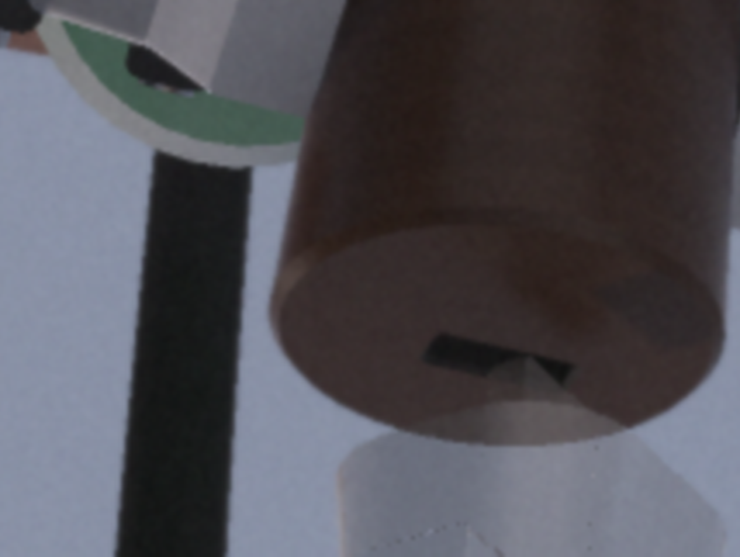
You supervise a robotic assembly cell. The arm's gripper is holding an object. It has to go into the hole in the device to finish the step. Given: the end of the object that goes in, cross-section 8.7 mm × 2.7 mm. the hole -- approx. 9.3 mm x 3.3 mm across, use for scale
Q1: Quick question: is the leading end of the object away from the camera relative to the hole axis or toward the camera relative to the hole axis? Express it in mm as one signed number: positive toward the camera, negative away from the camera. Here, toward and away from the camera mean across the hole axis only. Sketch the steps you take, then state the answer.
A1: Tip at x=545, y=392, hole at x=501, y=364
Gap along the axis ≈ 2.9 mm
Pushed straight in, it lands at x=549, y=349
Its miss has a component of 18.1 px toward the camera
Scale that way ≈ 7.95 px/mm
Offset = 18.1 / 7.95 = 2.3 mm
So: 2.3
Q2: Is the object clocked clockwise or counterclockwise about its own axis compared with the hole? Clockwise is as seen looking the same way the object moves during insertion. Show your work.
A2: Across its tip, its midline runs from x=527, y=397 to x=562, y=387
Matched to the hole, that would run from x=537, y=402 to x=552, y=382
So it's rolled about 38° clockwise
So: Clockwise
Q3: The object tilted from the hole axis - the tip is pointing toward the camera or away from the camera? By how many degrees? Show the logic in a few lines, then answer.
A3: If it were straight, the object would be seen about 62° from end-on
It's seen about 60° from end-on
Its back end leans 62 - 60 = 2° toward the camera, so its tip points away from the camera
So: Away, 2 degrees
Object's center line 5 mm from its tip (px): x=538, y=466
